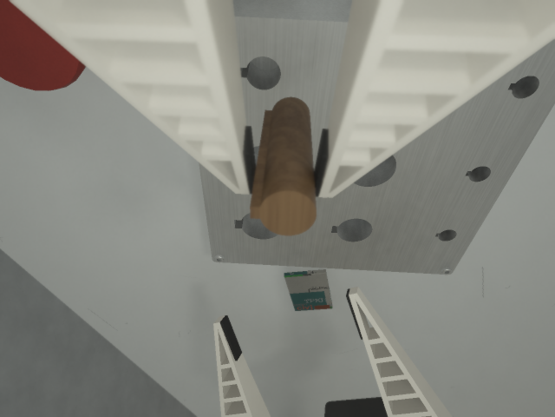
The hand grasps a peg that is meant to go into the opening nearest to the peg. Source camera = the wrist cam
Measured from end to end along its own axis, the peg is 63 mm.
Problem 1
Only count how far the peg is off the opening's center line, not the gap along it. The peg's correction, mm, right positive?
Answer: -13.1 mm
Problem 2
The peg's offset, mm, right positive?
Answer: 13.1 mm
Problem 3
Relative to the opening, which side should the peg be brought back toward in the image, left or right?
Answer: Left
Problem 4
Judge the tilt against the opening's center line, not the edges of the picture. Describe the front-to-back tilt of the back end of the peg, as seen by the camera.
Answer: Leaning toward the camera
